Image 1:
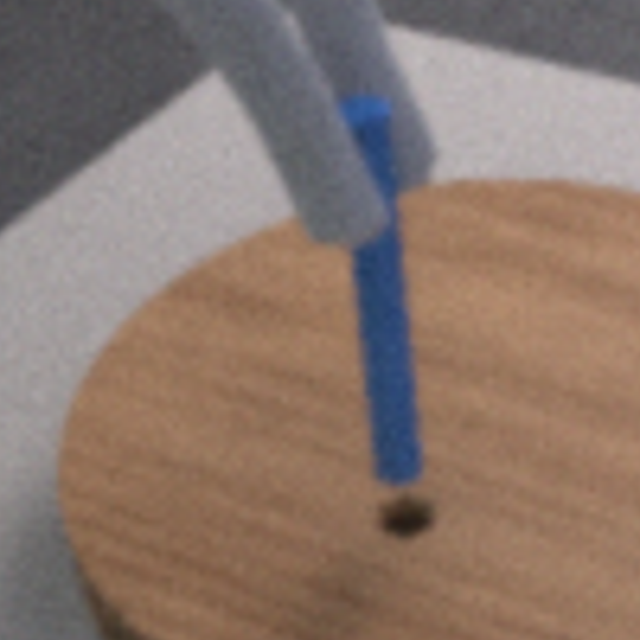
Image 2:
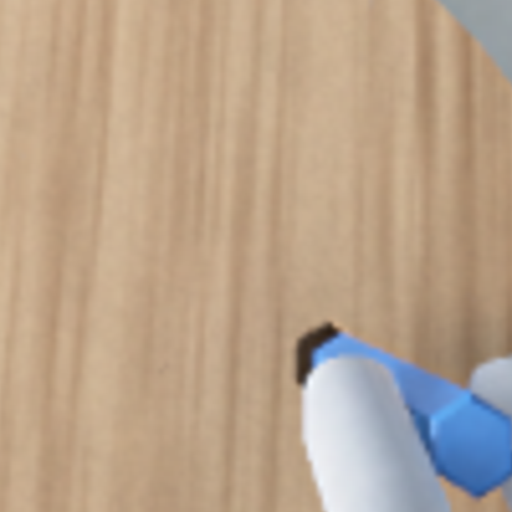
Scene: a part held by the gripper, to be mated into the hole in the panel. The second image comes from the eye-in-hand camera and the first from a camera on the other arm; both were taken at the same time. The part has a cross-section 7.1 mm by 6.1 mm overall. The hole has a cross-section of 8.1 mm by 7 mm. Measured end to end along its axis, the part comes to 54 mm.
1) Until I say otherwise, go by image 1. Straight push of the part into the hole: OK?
Not yet. Turn the part 6 degrees clockwise, as seen from its tail end. Then push it straight in.
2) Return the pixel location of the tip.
(399, 472)
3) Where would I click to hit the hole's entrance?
(404, 516)
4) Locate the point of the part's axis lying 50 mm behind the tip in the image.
(364, 137)
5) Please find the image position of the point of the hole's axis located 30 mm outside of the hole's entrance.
(380, 334)
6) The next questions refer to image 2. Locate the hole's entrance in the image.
(330, 362)
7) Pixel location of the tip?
(343, 369)
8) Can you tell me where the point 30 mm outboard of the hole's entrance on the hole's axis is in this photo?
(394, 397)
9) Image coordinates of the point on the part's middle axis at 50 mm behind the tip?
(461, 438)
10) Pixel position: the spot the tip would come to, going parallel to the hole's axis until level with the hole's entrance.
(329, 362)
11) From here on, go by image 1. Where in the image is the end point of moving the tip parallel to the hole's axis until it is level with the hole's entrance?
(405, 516)
